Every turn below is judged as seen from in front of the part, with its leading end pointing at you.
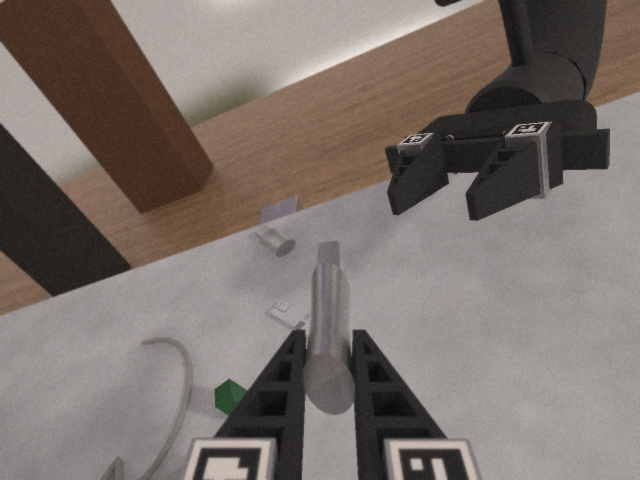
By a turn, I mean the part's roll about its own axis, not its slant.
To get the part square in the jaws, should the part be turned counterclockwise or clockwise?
Counterclockwise
